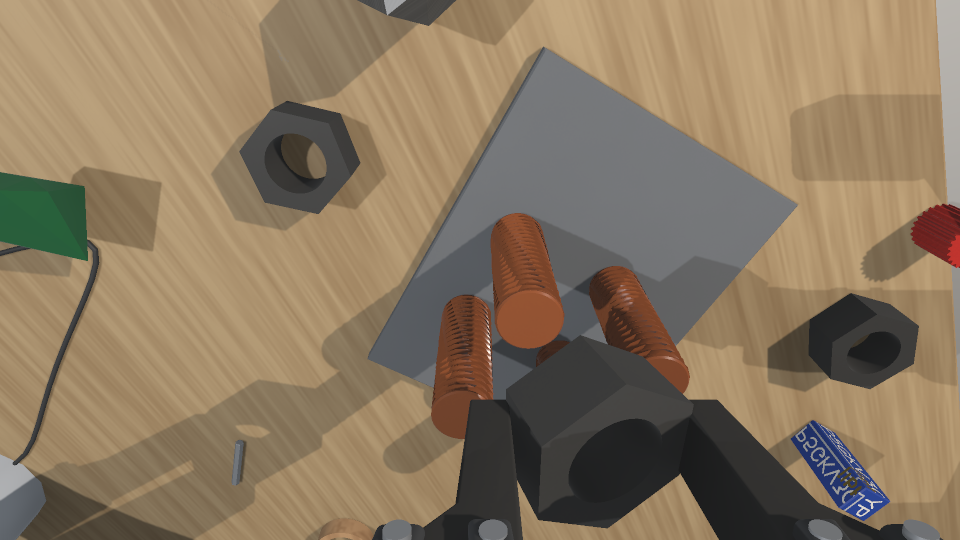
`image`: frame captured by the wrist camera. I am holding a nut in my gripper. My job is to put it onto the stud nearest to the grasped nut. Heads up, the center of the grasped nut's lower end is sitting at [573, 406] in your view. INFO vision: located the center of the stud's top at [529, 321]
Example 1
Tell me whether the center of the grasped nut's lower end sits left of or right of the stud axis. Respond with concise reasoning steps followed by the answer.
Leading end at [573, 406], stud at [529, 321]
Gap along the axis ≈ 44.1 mm
Pushed straight on, it lands at [553, 317]
Its miss has a component of 24.4 px right
Scale that way ≈ 3.01 px/mm
Offset = 24.4 / 3.01 = 8.1 mm
Final answer: right

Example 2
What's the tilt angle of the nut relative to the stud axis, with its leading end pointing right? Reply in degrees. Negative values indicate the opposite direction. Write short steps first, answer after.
Leading end at [573, 406]
20 mm back along its center line: [615, 460]
If it were straight, that would be at [587, 465]
The difference has a component of 28.8 px right
At about 4.42 px/mm, that's 28.8 / 4.42 = 6.5 mm
Its tail end leans asin(6.5 / 20) = 19° that way, so its leading end points left
Final answer: -19
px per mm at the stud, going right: 3.0
